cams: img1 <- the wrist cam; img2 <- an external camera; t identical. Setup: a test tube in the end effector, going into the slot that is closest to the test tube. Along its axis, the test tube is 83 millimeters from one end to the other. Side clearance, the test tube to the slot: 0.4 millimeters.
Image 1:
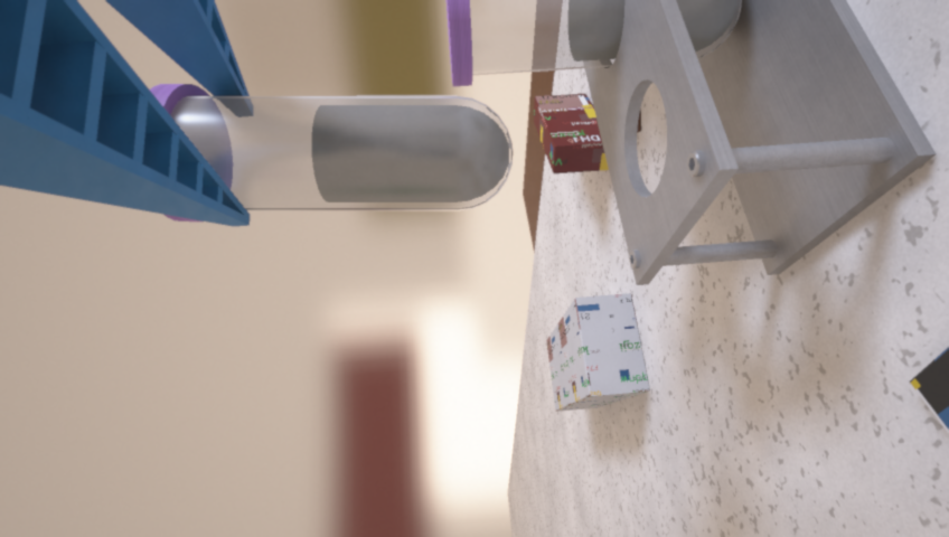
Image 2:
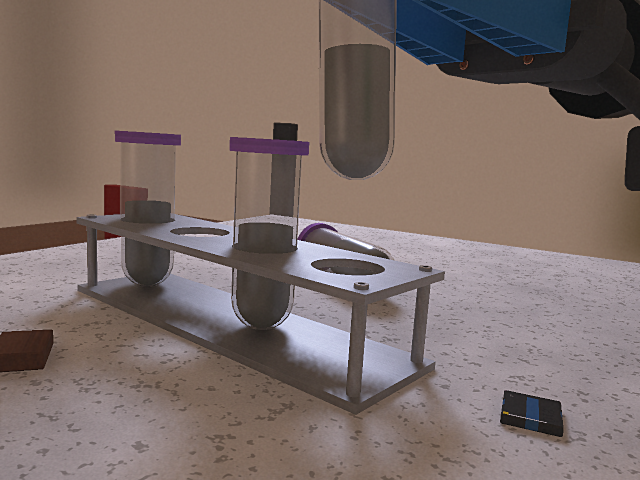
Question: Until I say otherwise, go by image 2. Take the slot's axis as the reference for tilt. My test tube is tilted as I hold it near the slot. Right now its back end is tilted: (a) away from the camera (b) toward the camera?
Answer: a

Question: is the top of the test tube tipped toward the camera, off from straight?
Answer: no

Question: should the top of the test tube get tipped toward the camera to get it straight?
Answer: yes

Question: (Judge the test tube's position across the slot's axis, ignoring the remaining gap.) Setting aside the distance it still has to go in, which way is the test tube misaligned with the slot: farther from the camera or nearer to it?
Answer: Nearer

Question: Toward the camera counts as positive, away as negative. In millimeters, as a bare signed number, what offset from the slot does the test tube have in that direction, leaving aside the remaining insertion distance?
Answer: 1.1

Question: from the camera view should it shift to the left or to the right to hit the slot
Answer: to the left

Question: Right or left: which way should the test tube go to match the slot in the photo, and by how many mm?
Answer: Left, 1.0 mm

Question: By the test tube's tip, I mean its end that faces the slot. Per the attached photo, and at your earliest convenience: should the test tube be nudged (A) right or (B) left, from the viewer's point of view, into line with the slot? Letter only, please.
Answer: B

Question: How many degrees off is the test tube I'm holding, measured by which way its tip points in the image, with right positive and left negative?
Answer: 4°

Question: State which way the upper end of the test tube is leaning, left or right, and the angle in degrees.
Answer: Left, 4 degrees
